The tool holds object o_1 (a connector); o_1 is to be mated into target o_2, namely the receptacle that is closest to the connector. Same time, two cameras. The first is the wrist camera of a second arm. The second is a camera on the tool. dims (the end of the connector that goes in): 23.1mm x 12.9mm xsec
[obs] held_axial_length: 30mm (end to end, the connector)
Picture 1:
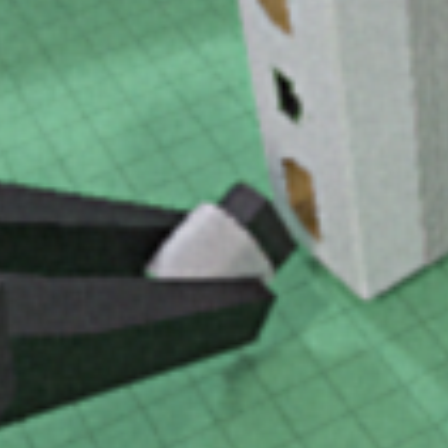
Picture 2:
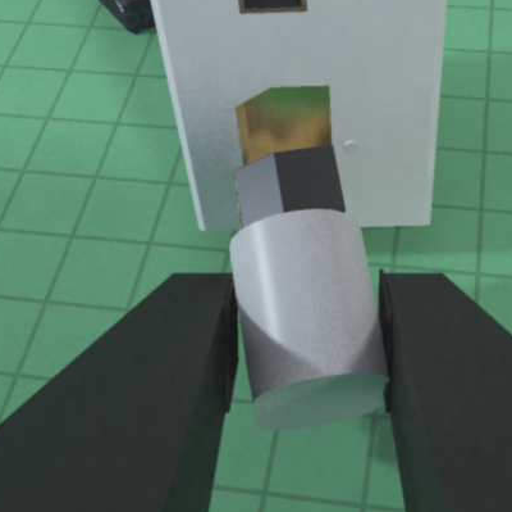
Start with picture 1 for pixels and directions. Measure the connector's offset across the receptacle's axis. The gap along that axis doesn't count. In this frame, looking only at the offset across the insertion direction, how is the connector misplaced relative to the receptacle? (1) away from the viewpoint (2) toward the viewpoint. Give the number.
2

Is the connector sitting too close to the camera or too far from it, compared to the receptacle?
Too close

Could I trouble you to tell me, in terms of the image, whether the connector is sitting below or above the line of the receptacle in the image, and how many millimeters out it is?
Above, 1.5 mm

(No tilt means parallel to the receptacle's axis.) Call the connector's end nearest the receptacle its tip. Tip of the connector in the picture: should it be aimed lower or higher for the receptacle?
lower

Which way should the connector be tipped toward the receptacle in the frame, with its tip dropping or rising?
dropping

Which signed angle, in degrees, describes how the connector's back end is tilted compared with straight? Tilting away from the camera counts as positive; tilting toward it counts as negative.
+6.6°

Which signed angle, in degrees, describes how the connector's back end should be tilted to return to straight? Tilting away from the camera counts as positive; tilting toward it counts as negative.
-6.6°

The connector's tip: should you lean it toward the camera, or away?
away
